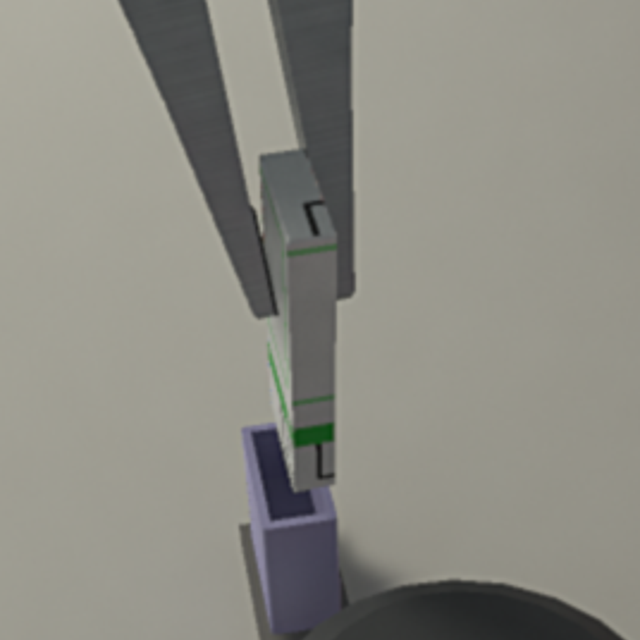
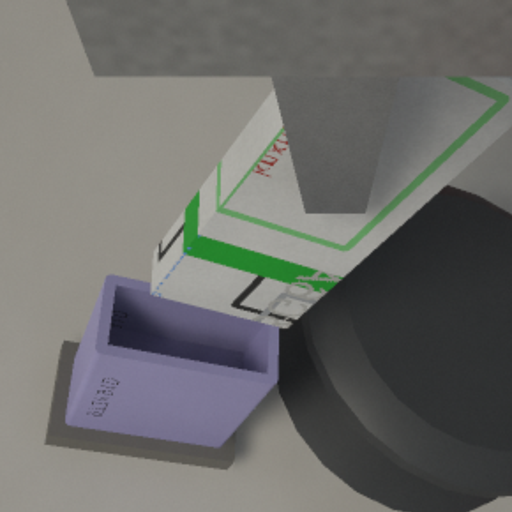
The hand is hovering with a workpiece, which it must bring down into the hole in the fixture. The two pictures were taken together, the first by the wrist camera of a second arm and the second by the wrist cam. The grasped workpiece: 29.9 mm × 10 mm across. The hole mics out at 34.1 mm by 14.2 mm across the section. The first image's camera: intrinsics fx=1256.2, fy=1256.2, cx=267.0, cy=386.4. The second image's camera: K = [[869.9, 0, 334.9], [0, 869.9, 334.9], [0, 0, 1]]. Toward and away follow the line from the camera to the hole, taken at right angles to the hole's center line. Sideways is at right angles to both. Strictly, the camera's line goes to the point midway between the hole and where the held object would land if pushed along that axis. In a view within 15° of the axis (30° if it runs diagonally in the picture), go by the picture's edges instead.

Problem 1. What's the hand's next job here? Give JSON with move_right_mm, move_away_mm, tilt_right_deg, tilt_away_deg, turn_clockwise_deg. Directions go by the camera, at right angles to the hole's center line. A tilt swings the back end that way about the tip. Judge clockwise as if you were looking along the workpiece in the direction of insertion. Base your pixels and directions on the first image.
{"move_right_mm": -4.2, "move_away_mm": 2.1, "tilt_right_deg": -1, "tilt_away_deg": 7, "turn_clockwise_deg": 2}
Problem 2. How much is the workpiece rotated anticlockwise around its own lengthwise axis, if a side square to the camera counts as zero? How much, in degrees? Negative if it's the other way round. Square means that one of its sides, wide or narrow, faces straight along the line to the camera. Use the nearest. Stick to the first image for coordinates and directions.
11
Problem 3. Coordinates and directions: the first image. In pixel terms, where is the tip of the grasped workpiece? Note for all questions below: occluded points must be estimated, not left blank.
[302, 443]
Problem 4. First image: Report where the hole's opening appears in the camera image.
[287, 470]
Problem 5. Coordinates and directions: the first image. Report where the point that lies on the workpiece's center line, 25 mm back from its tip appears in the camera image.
[300, 374]
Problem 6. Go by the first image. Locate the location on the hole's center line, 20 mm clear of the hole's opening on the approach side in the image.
[282, 411]
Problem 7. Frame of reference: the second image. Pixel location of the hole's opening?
[192, 330]
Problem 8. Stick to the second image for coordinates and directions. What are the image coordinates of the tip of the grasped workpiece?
[220, 292]
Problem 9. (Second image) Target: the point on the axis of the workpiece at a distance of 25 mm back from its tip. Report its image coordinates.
[277, 230]
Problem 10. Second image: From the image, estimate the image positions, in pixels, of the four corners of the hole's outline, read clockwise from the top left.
[115, 285], [269, 317], [267, 374], [107, 344]
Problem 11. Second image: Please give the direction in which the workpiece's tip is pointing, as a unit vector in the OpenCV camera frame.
[-0.52, 0.42, 0.74]
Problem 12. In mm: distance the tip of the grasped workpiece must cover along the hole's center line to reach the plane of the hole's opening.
10.7 mm
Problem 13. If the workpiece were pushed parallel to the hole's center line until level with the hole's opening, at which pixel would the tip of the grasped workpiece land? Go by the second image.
[205, 316]
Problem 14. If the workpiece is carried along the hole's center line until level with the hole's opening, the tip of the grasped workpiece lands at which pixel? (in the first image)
[303, 475]
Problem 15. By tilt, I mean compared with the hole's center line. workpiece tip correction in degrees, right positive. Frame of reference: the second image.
7
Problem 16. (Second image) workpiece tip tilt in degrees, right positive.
-7
